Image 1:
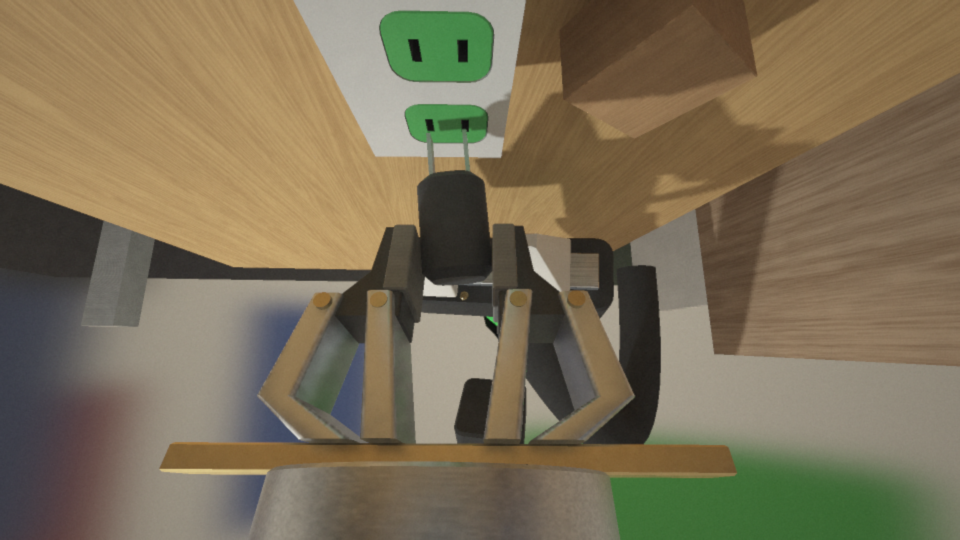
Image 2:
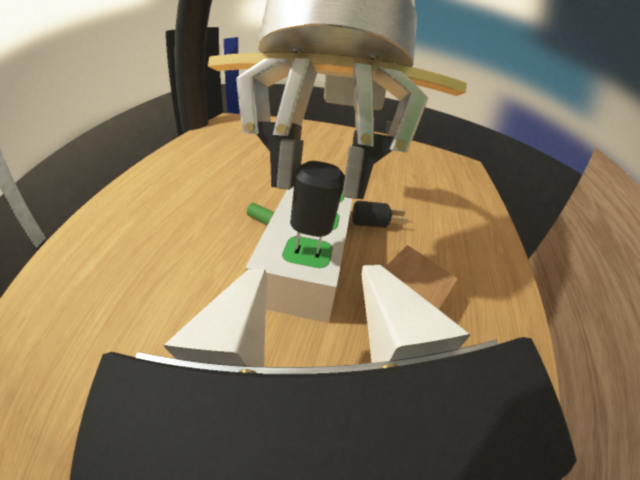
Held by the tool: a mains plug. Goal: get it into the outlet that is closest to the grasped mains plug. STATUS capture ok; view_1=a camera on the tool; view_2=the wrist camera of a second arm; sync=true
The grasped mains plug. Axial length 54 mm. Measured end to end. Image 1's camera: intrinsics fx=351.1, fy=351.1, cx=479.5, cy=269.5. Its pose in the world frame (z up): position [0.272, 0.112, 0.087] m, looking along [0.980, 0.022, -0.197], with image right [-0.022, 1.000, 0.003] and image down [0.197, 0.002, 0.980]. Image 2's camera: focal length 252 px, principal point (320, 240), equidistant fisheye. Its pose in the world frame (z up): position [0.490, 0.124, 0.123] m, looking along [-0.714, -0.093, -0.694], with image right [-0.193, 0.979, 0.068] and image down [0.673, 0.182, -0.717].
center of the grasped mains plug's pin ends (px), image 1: (447, 135)
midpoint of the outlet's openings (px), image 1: (447, 125)
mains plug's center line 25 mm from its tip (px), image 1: (452, 200)
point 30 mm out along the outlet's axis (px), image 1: (446, 203)
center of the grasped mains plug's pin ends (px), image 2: (307, 247)
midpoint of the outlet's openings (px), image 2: (307, 251)
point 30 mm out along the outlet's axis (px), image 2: (309, 212)
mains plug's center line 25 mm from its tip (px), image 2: (313, 216)
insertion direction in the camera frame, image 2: [-0.07, 0.72, 0.69]
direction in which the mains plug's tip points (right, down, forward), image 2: [-0.15, 0.70, 0.70]
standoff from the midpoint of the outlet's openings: 4 mm
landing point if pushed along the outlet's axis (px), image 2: (307, 251)
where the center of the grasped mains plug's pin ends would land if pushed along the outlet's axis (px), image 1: (447, 126)
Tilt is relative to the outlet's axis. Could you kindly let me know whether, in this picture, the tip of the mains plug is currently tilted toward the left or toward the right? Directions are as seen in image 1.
The tip is tilted toward the left.
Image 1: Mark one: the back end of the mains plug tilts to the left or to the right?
right
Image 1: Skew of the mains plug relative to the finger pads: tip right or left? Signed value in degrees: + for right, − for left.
-5.1
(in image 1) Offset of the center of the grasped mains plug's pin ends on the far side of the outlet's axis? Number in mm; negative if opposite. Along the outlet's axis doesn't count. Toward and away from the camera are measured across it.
1
